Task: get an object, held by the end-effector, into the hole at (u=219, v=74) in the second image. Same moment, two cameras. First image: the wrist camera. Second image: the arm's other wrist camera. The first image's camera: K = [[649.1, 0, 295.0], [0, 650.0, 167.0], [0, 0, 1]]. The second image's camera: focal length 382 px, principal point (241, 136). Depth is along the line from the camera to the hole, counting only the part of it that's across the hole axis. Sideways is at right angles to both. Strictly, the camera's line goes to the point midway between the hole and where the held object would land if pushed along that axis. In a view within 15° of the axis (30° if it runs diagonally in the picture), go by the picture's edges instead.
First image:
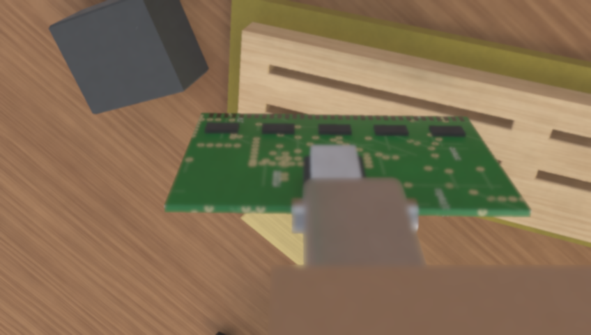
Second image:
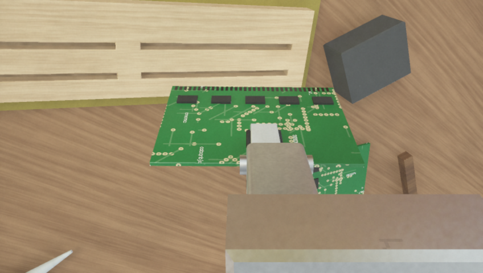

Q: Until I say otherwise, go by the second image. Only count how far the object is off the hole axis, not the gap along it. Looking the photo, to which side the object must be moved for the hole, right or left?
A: Left

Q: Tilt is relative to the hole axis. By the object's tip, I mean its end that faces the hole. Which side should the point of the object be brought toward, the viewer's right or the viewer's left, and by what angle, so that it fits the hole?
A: The viewer's left, 18°

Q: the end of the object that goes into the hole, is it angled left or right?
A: right

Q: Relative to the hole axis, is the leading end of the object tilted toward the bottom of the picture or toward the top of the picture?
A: Up

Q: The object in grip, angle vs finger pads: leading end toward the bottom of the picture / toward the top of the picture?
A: Up

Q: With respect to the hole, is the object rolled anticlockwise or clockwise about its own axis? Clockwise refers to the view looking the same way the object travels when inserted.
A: Anticlockwise
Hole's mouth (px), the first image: (385, 96)
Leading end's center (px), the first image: (334, 117)
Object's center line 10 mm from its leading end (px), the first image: (336, 130)
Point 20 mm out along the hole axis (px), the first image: (369, 126)
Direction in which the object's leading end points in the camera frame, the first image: [0.00, -0.41, 0.91]
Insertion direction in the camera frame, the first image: [0.32, -0.49, 0.81]
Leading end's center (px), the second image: (252, 88)
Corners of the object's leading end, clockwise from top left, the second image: (175, 85), (329, 87), (329, 90), (175, 88)
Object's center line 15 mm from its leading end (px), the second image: (253, 105)
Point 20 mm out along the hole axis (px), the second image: (232, 89)
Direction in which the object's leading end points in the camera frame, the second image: [0.00, -0.58, 0.81]
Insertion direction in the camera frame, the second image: [-0.32, -0.46, 0.83]
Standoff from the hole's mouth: 19.5 mm
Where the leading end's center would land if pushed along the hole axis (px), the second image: (238, 73)
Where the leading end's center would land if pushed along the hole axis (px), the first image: (352, 88)
